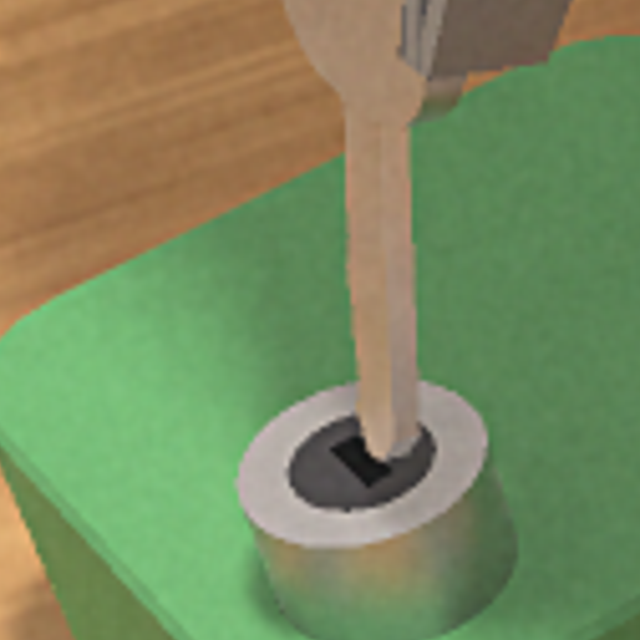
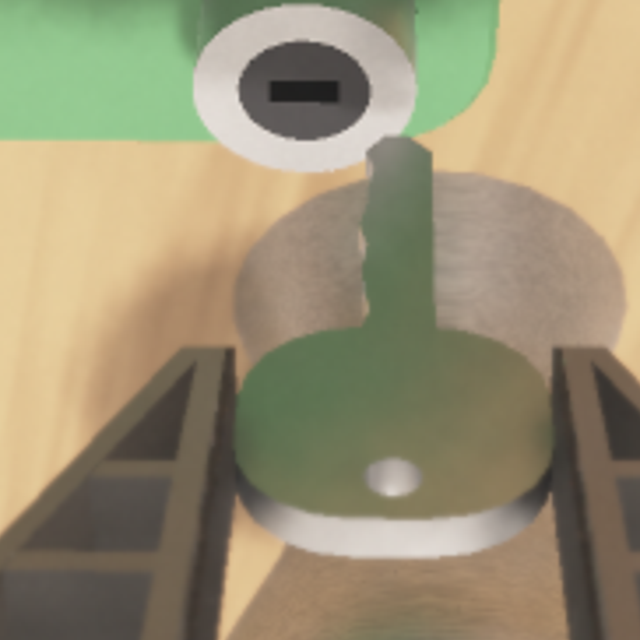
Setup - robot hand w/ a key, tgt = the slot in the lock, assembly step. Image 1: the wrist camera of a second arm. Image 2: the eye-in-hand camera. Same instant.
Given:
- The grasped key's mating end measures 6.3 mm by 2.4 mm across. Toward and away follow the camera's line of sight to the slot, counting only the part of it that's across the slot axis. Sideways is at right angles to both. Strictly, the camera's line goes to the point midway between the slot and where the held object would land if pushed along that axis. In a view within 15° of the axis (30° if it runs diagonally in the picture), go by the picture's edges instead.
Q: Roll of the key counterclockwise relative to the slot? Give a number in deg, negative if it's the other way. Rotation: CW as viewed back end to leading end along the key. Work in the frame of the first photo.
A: 1
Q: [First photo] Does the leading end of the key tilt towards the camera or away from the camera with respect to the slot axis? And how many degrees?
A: towards, 5°
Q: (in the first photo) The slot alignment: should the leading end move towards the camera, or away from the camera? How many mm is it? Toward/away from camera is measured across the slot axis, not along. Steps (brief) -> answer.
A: The first photo: leading end at (388, 452), slot at (362, 461)
The second photo: leading end at (396, 146), slot at (304, 91)
Let g be the gap along the axis, d the offset away from the first photo's camera, and s the offset to the right in the first photo
s ≈ 2.2 mm
In the first photo it looks 0.1 mm out along the axis: 0.78 g + 0.63 d = 0.1
In the second photo it looks 8.5 mm across the axis (right is positive): -0.97 d + 0.26 s = 8.5
Solving: g = 6.7 mm, d = -8.2 mm
So: away, 8.2 mm
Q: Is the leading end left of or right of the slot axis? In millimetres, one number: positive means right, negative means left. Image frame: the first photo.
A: 2.2
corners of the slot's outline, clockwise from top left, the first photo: (328, 449), (356, 434), (395, 473), (367, 488)
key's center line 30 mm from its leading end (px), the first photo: (372, 111)
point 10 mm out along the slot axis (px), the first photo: (330, 367)
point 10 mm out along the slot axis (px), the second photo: (300, 166)
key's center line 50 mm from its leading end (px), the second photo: (393, 503)
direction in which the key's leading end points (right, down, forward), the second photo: [0.01, -0.57, 0.82]
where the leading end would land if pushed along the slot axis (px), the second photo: (396, 96)
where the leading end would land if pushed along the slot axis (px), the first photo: (408, 514)
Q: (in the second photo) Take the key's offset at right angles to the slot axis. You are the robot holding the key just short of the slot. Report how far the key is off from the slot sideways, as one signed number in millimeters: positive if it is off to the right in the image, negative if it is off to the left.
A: +8.5 mm
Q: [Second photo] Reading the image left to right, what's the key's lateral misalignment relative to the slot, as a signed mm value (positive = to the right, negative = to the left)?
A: +8.5 mm
